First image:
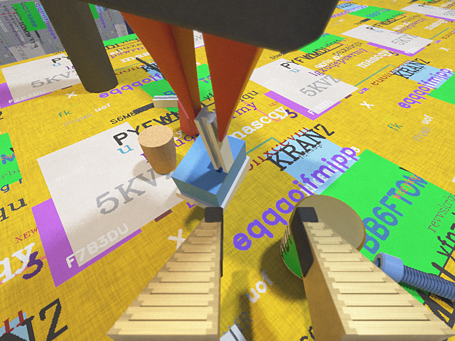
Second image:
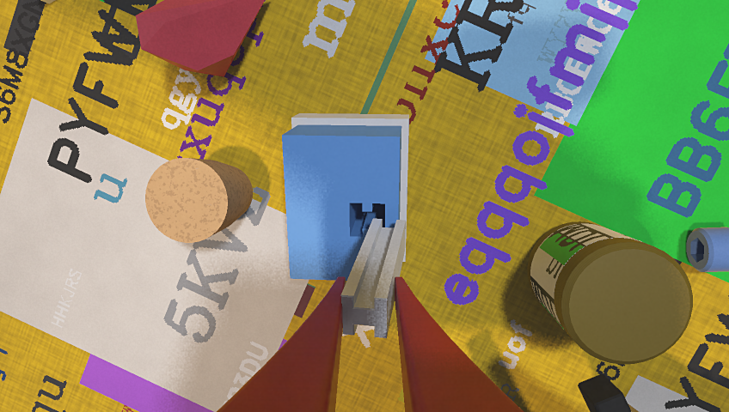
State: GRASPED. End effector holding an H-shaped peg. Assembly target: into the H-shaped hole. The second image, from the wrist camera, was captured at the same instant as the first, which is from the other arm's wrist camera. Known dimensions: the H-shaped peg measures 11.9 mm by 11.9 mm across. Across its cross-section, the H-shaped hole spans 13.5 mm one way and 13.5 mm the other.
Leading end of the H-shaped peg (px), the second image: (389, 234)
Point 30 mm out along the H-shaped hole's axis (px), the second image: (358, 251)
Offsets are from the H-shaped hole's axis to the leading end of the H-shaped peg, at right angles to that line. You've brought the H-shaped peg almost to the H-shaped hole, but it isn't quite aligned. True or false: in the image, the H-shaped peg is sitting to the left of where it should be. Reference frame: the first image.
False
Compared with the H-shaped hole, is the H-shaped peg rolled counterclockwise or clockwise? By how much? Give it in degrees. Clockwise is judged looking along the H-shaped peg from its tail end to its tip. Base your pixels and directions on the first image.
0°
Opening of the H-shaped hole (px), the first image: (217, 164)
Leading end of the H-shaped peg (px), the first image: (224, 165)
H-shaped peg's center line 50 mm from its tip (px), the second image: (367, 305)
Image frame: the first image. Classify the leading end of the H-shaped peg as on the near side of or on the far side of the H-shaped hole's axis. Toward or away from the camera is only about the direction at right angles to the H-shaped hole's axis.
Near side
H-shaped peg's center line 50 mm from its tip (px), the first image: (209, 121)
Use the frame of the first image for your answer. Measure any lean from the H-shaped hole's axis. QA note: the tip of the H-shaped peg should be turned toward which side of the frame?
Left
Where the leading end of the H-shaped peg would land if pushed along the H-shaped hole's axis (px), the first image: (225, 170)
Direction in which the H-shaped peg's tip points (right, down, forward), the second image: [0.15, -0.34, 0.93]
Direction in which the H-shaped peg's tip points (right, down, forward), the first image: [0.18, 0.52, 0.84]
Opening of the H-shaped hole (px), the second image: (367, 220)
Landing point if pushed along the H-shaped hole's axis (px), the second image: (390, 227)
